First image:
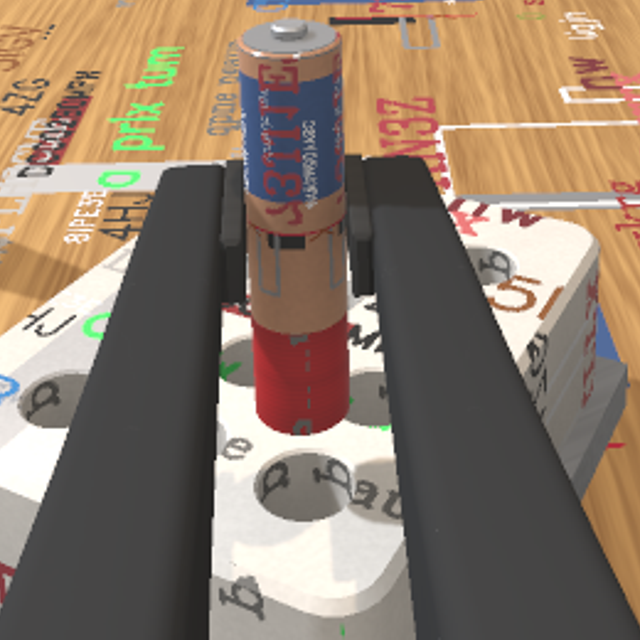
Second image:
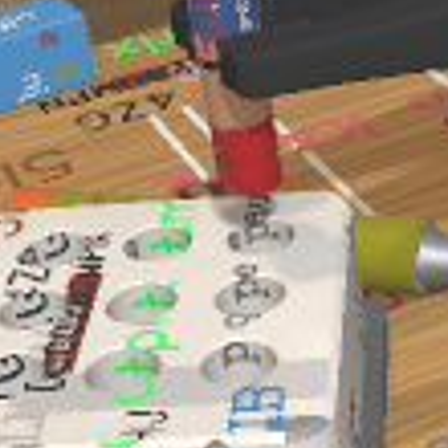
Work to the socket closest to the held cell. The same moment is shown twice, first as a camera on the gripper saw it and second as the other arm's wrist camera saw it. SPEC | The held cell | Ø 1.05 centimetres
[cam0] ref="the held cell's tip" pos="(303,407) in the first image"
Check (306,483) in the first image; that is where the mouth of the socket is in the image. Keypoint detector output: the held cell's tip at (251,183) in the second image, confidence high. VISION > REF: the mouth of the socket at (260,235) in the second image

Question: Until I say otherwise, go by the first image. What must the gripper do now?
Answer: It's lined up and straight, so slide it straight in.

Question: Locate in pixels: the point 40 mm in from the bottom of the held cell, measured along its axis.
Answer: (290,72)

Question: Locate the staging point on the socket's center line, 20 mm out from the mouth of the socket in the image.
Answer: (300,330)

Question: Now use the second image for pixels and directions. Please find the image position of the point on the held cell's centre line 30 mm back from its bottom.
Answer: (224,13)

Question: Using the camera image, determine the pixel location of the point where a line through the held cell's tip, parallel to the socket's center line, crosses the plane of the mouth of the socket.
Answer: (260,235)

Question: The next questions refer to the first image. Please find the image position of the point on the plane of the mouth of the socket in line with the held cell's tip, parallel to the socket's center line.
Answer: (305,482)
